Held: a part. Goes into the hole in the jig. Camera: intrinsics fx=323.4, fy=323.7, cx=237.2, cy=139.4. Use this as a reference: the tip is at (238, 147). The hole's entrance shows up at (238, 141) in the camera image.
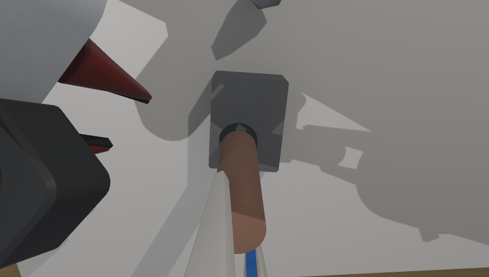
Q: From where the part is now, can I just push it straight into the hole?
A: Yes. It's lined up and straight, so slide it straight in.
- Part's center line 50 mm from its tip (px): (237, 177)
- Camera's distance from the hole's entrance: 25.2 cm
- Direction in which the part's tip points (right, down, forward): [0.01, -0.34, 0.94]
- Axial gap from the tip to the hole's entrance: 10.9 mm
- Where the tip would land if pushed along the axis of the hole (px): (238, 142)
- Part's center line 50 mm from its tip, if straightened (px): (238, 177)
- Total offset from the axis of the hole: 0.5 mm
